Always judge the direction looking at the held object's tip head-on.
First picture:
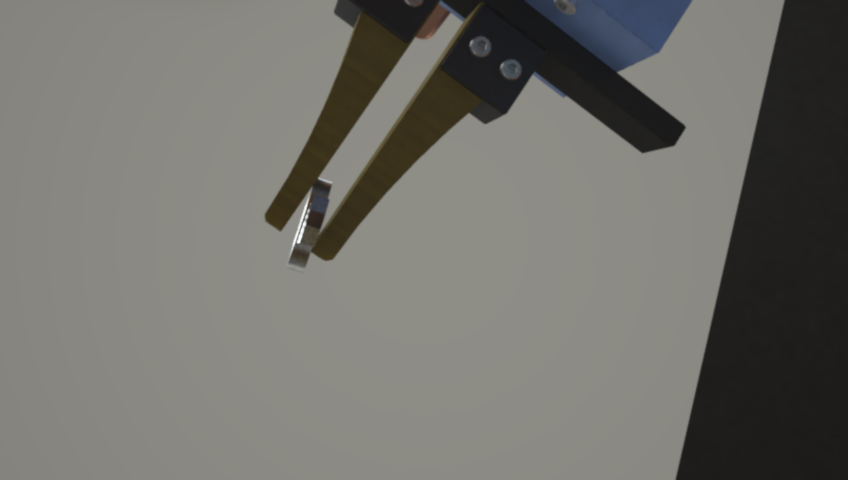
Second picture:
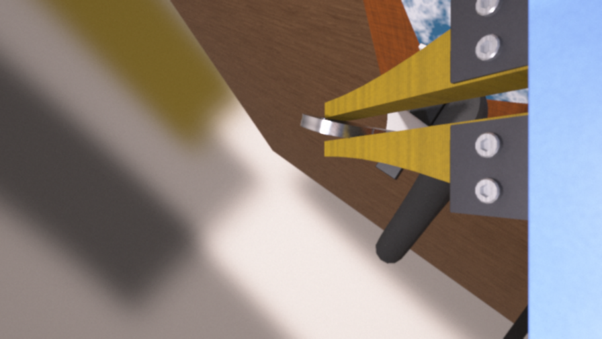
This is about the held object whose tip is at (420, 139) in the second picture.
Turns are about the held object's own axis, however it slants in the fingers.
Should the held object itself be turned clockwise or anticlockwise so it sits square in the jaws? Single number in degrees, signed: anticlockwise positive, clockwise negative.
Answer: -16
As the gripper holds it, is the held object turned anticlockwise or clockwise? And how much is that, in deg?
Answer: Anticlockwise, 16°
